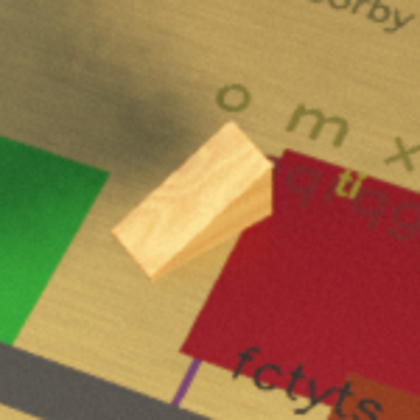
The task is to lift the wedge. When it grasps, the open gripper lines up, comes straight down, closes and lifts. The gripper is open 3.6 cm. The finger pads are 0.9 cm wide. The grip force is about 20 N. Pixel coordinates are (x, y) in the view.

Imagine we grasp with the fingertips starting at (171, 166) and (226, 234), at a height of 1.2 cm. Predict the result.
It's held firmly, and lifts cleanly.
